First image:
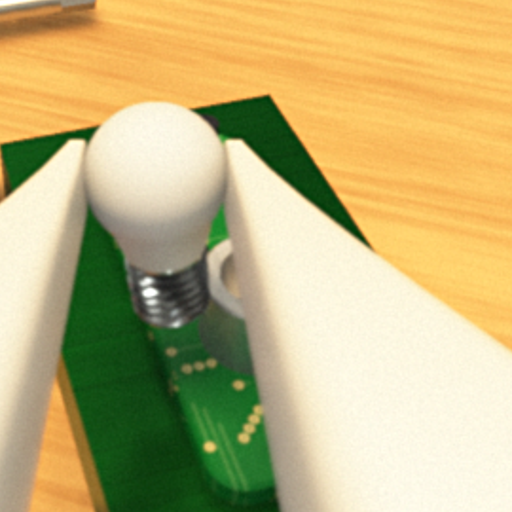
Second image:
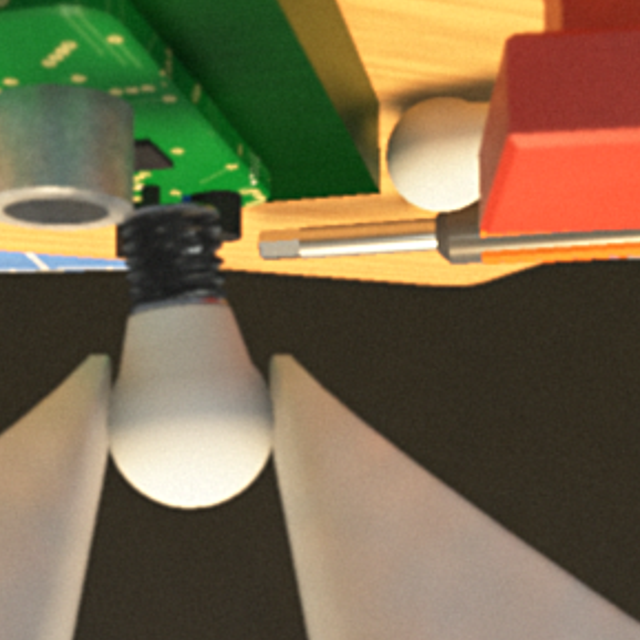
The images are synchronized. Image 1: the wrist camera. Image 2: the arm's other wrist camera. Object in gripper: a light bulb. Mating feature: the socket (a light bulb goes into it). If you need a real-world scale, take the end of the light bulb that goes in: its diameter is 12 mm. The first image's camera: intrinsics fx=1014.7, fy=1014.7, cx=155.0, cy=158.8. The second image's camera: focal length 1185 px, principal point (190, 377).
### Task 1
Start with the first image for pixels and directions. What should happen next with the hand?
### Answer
Tilt the light bulb's rear end 6° to the right, pivoting on its leading end. Move the light bulb 13.5 mm to the right and 9.0 mm further from the camera. Then slide it straight in.
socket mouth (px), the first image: (262, 273)
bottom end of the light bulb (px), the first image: (172, 300)
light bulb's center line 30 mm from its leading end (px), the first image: (151, 143)
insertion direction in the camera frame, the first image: [0.00, 0.77, 0.63]
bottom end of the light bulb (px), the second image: (169, 215)
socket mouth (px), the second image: (56, 212)
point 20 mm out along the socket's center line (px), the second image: (54, 371)
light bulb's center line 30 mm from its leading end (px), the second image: (195, 468)
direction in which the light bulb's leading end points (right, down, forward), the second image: [-0.10, -0.99, 0.12]
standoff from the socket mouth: 2.4 mm
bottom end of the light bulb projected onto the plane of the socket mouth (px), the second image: (169, 195)
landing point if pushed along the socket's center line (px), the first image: (171, 310)
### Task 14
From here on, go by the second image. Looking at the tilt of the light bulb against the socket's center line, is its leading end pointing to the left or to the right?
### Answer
left
